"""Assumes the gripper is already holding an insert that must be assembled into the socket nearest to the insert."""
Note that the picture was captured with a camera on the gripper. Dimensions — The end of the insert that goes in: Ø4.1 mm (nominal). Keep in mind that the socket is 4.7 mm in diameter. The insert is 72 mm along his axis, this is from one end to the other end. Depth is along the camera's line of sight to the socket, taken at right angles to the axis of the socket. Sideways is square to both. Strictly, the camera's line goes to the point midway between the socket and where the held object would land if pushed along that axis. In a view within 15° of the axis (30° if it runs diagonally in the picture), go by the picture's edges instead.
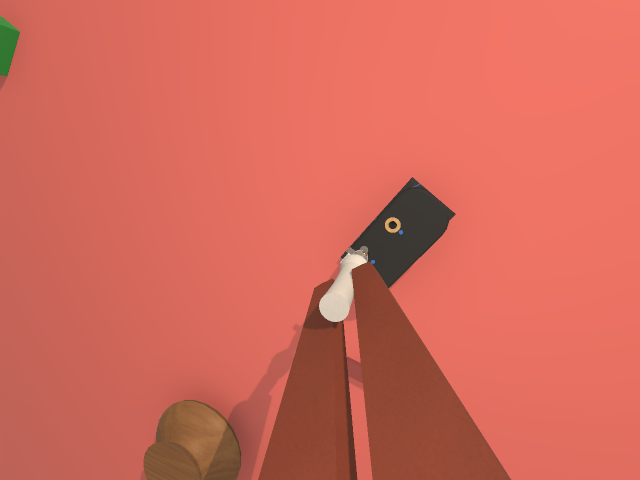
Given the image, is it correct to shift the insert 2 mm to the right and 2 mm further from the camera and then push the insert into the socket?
Yes. It's already straight, so go ahead.
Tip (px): (364, 249)
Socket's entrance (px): (365, 254)
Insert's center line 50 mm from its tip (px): (347, 282)
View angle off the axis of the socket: 16°
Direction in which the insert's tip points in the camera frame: [0.25, -0.20, 0.95]
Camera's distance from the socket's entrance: 16.8 cm
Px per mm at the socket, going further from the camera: 1.9
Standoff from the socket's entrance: 2 mm
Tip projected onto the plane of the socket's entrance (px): (364, 249)
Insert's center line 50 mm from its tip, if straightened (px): (346, 282)
